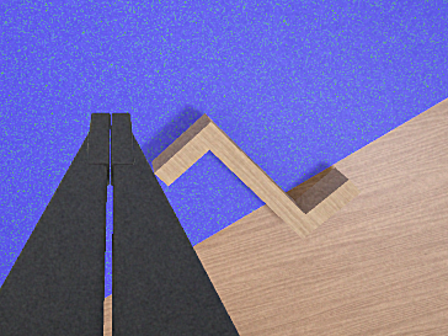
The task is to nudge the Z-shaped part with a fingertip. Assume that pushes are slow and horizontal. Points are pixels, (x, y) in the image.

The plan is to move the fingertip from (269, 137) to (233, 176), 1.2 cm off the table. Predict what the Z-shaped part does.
It slides, and turns counterclockwise by about 20° (seen from above).
